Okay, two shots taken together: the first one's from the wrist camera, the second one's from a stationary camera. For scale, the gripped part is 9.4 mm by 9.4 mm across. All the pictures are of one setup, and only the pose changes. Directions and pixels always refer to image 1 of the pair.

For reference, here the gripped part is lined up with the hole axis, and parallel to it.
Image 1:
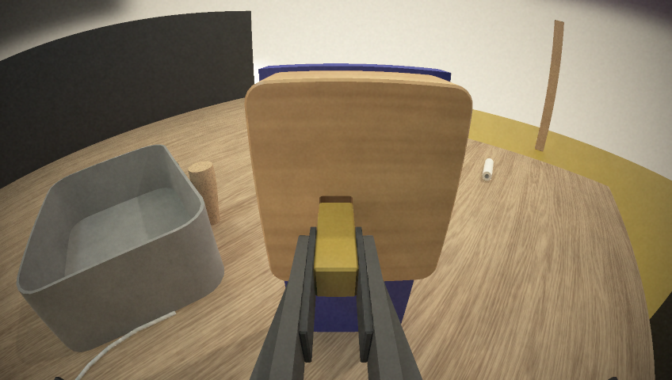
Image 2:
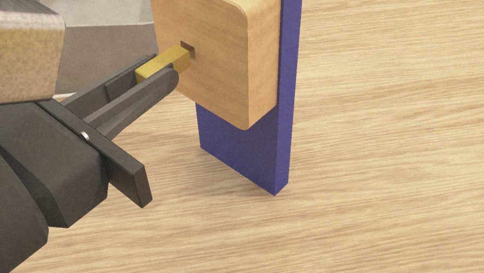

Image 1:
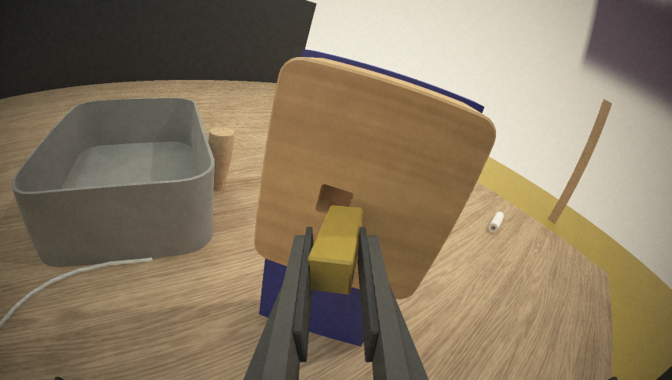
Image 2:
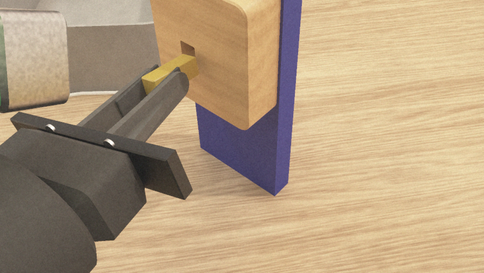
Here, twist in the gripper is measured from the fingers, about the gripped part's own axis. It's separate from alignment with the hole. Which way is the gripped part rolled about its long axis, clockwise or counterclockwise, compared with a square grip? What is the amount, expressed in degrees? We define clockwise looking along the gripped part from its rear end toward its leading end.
1° clockwise
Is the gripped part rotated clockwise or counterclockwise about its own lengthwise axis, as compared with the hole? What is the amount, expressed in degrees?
14° counterclockwise
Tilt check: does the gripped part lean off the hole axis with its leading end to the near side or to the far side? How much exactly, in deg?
4° to the far side

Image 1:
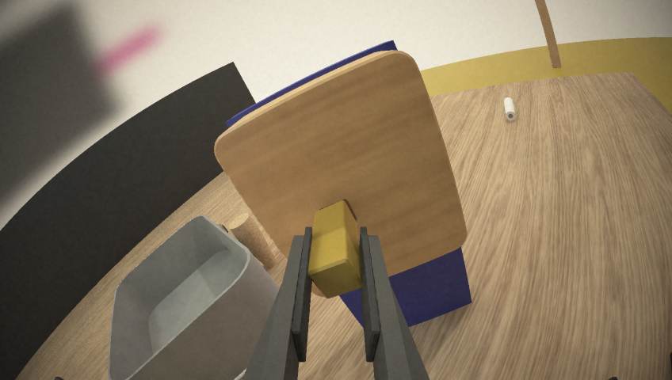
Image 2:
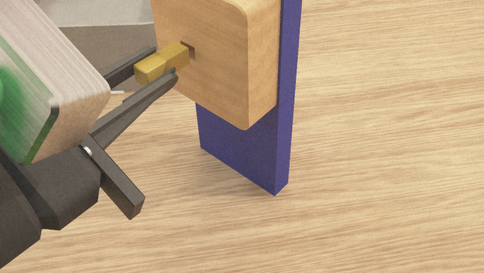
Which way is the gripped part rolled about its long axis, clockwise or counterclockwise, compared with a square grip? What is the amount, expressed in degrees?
26° counterclockwise
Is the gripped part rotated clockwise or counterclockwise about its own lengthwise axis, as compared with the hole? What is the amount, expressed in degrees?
1° counterclockwise
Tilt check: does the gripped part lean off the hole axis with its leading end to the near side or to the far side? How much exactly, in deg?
2° to the far side
